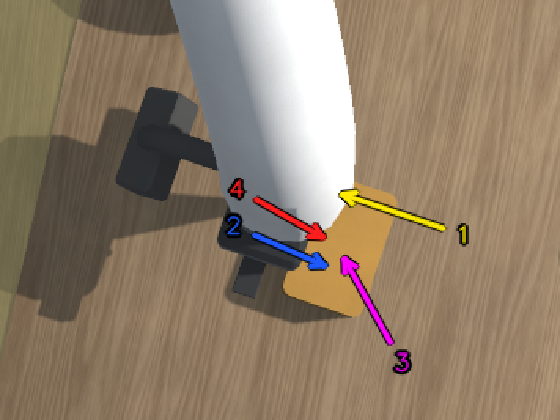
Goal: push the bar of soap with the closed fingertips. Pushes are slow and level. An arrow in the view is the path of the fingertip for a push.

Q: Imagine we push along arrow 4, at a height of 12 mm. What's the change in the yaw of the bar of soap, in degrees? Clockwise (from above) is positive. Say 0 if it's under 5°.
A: 0
